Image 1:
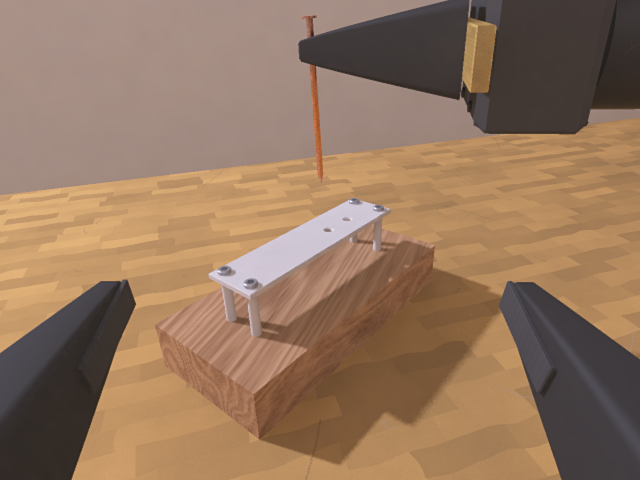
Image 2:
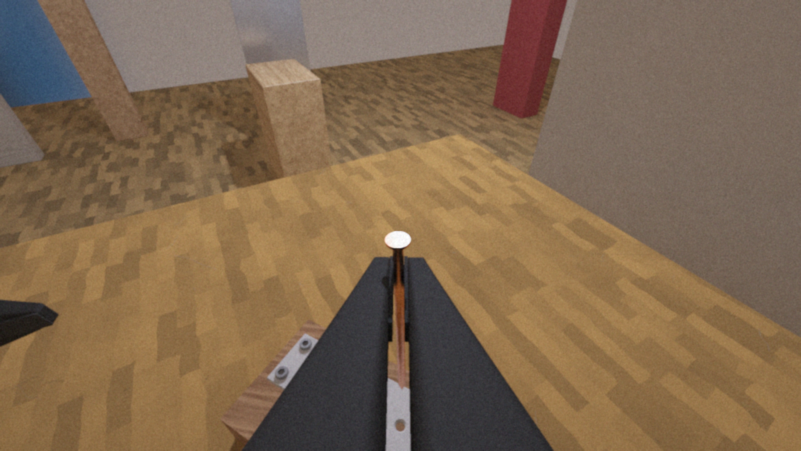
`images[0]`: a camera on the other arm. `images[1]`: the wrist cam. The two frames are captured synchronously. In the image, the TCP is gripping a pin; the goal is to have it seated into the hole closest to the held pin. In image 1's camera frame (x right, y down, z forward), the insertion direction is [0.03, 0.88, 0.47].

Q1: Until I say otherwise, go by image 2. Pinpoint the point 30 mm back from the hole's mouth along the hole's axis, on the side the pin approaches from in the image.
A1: x=400, y=395
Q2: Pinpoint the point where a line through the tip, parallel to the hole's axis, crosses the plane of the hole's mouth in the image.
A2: x=401, y=416
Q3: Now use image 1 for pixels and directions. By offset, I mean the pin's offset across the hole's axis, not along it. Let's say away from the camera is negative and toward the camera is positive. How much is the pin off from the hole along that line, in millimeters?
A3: -1.3 mm
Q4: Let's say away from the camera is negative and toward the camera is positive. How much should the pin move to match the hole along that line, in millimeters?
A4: +1.3 mm
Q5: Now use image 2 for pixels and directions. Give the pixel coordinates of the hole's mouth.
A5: x=400, y=425
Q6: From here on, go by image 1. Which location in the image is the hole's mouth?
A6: x=328, y=229
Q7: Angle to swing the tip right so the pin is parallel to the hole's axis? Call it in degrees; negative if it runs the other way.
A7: -2
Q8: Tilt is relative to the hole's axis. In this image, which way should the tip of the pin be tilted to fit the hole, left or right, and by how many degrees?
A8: Left, 2 degrees
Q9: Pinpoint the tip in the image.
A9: x=321, y=182
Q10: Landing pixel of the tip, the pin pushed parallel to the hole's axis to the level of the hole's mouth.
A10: x=322, y=228
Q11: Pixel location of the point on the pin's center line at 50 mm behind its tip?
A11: x=314, y=84
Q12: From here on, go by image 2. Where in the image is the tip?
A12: x=402, y=389
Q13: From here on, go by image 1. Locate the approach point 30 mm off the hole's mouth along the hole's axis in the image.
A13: x=327, y=178
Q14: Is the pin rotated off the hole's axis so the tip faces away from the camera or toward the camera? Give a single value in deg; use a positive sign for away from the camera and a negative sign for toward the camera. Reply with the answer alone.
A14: 1
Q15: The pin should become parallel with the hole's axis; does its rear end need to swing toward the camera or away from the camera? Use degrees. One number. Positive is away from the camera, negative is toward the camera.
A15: 1
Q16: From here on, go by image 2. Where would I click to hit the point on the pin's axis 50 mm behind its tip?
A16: x=399, y=310
